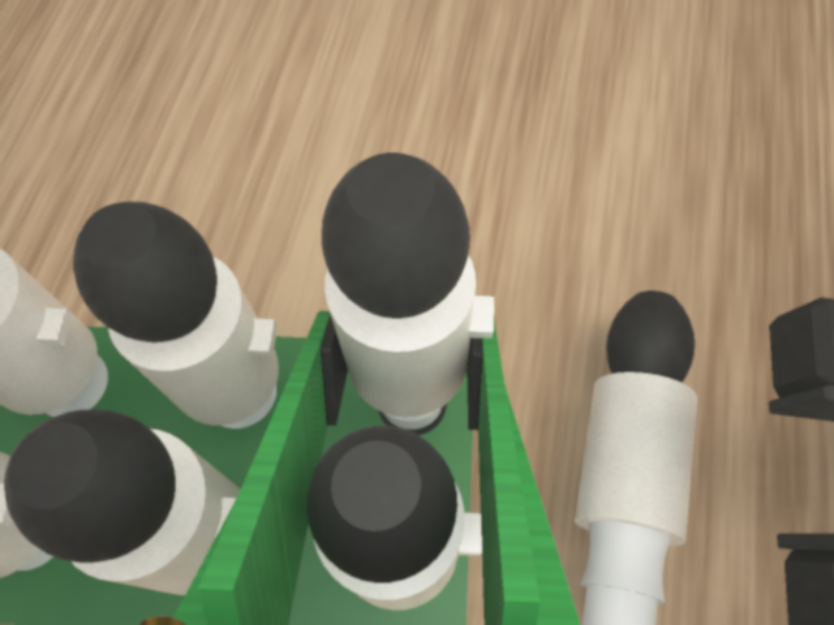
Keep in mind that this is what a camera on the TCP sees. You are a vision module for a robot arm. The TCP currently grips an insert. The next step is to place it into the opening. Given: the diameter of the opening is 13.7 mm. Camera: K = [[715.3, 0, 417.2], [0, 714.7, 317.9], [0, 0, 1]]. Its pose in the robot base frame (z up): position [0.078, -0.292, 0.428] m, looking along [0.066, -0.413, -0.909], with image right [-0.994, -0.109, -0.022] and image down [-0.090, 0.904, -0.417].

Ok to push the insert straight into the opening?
Yes. It's lined up and straight, so guide it straight in.
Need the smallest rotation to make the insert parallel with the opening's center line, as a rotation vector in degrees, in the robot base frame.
[0, 0, 0]
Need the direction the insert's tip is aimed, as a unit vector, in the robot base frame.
[0.00, 0.00, -1.00]
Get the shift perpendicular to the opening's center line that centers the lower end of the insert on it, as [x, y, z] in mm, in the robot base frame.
[0.0, -0.1, 0.0]
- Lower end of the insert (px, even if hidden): (411, 399)
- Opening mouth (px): (412, 402)
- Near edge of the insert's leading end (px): (414, 428)
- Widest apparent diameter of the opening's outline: 64 px
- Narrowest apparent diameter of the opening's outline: 61 px
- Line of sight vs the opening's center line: 18°
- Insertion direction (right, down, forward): [0.02, 0.42, 0.91]
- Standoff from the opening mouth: 2.4 mm
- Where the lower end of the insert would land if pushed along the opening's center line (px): (412, 402)
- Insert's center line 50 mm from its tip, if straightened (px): (401, 292)
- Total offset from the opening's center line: 0.1 mm
